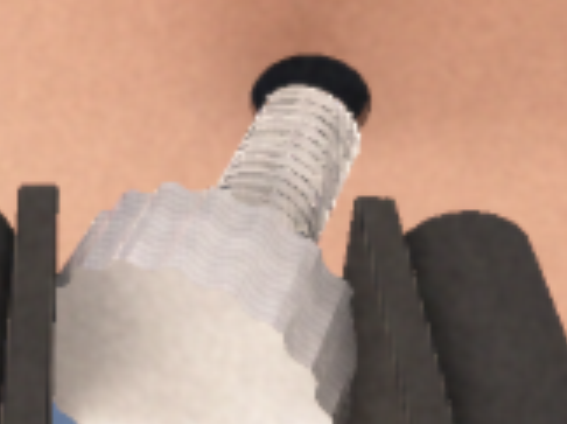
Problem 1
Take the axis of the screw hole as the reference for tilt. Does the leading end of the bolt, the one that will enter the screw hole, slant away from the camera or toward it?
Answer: away
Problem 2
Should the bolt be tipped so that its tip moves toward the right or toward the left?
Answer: Its tip should move toward the left.
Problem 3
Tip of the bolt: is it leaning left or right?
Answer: Right.
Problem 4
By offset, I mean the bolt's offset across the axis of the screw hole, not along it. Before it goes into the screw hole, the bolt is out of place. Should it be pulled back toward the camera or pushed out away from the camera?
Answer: Pulled back
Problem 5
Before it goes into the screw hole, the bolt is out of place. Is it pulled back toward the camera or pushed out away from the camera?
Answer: Pushed out
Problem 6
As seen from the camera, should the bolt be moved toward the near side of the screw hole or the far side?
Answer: near
